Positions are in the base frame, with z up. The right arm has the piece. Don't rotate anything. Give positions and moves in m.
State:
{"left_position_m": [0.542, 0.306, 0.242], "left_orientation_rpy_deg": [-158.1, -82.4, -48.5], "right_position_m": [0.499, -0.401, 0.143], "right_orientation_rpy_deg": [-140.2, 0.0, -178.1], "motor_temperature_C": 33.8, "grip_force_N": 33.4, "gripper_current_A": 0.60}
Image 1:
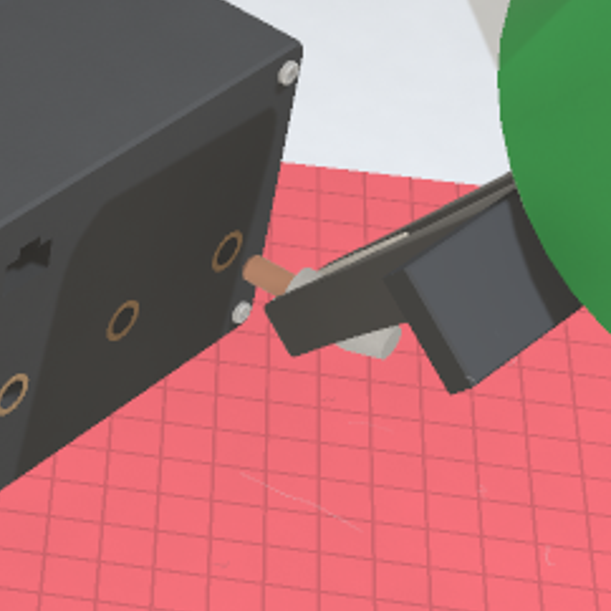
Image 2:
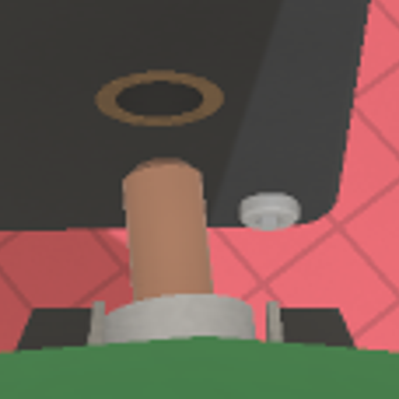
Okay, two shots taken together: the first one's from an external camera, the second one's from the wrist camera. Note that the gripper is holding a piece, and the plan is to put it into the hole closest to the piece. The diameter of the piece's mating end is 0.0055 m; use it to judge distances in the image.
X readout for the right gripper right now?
0.499

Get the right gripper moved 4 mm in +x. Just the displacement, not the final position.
[0.004, 0.000, 0.000]
